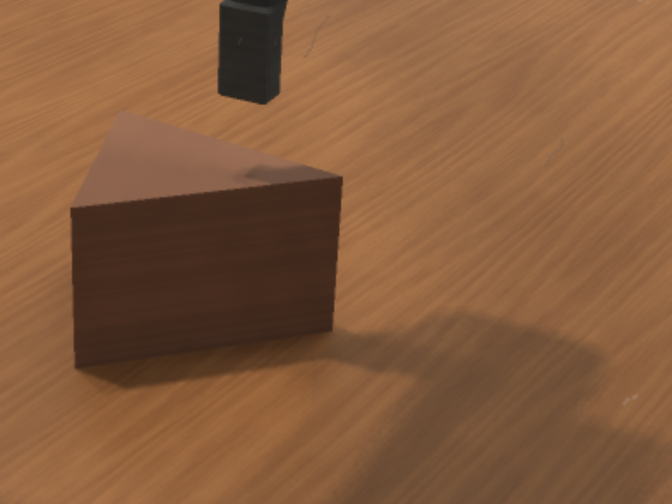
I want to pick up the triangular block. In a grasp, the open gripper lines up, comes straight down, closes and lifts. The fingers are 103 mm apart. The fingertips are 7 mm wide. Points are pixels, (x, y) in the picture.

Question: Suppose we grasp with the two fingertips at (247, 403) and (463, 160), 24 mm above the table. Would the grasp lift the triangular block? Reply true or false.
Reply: false
